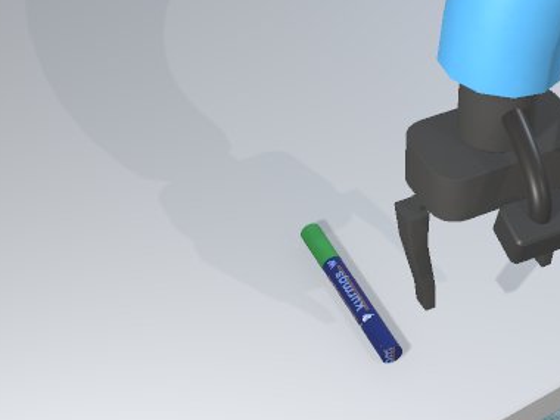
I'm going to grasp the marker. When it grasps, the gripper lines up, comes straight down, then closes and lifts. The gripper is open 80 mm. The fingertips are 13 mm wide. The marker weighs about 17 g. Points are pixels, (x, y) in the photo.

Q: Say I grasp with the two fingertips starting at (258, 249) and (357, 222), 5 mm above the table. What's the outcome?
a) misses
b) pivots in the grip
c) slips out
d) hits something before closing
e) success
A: e
